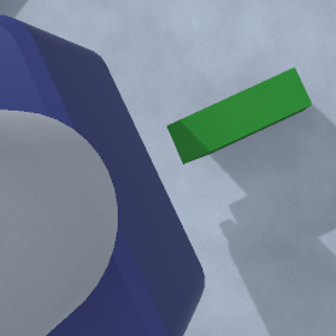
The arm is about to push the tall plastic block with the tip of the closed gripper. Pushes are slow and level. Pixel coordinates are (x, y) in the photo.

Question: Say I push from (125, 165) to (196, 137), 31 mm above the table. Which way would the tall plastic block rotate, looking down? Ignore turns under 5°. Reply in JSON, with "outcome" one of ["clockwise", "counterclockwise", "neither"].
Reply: {"outcome": "neither"}

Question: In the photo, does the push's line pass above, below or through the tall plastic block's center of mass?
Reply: Through it

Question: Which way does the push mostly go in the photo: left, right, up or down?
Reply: right
